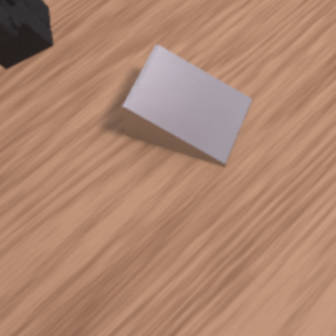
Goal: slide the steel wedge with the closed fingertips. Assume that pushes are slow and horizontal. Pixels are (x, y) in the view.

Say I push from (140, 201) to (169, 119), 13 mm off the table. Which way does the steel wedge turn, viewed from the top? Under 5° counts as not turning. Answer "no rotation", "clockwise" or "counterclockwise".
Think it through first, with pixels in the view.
In the view, it goes mostly up.
The center of mass is at (176, 105). Projected to the push's height, it's at (176, 99).
The push's line passes through the center of mass.
Pushing up, through the center of mass, slides it with almost no turn.
Answer: no rotation
